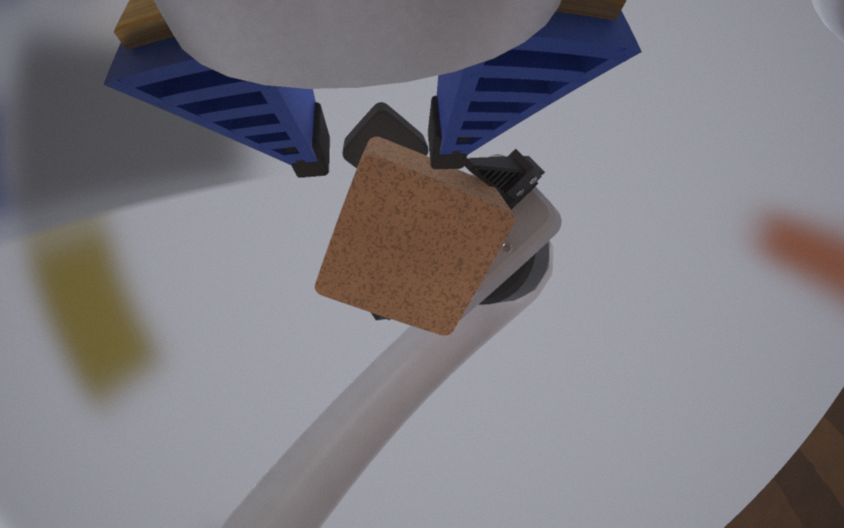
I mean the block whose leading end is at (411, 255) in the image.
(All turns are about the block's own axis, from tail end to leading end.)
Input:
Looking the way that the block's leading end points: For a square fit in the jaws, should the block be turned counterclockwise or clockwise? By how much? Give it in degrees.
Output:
19° counterclockwise
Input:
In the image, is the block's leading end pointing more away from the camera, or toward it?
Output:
Toward
